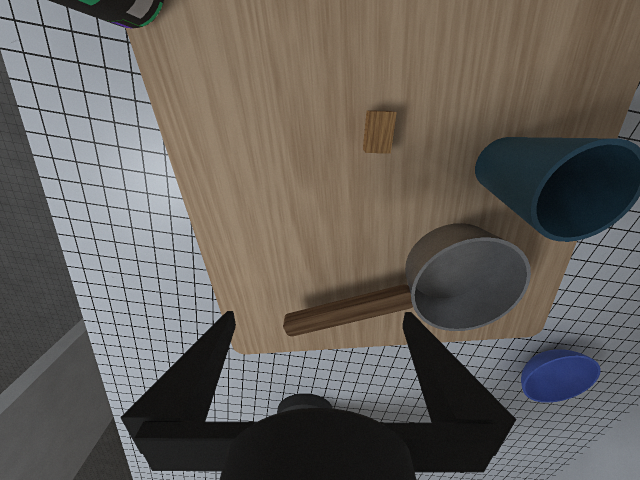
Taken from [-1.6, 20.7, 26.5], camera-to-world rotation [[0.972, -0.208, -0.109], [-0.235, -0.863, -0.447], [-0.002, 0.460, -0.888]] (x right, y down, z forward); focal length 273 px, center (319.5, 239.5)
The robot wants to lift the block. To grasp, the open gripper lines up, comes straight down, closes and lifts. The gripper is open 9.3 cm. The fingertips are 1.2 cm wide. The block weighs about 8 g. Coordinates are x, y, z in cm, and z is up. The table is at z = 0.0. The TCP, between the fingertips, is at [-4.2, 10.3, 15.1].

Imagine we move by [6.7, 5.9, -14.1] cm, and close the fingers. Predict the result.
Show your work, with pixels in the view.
Open fingertips: [324, 142] and [429, 143]
Their height above the table: 1.0 cm
Way in: clear.
The fingers overlap it by 0.8 cm from their tips.
Width at the pads: 2.1 cm
Once gripped, the pads press on it head-on.
Weight: about 8 g
Center of mass: [378, 131], 0.9 cm horizontally from the middle of where it's gripped
The pads can hold that.
Answer: It's held firmly, and lifts cleanly.

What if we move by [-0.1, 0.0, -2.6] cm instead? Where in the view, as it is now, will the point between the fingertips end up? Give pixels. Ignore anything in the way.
[318, 289]

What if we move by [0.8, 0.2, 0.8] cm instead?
[332, 323]
